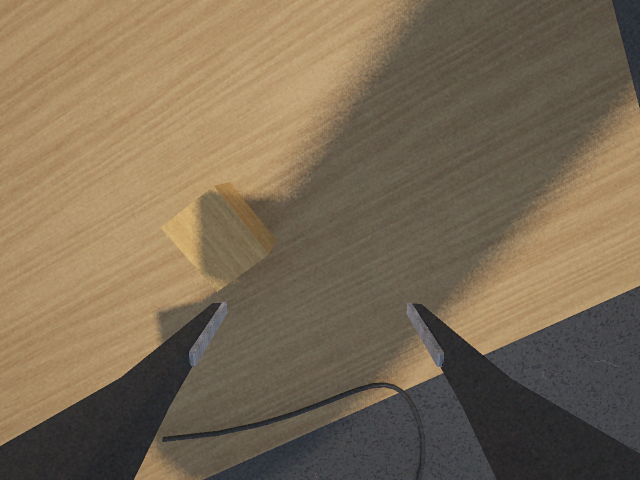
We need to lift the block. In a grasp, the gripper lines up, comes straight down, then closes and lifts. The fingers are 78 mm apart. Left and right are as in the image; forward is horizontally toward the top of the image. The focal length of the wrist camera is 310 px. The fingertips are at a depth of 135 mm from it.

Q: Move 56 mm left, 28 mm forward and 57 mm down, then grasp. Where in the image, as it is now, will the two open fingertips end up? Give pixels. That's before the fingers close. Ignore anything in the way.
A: (156, 219) and (288, 220)

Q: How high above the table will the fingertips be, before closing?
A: 13 mm

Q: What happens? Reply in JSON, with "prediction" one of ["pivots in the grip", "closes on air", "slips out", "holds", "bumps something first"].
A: {"prediction": "holds"}
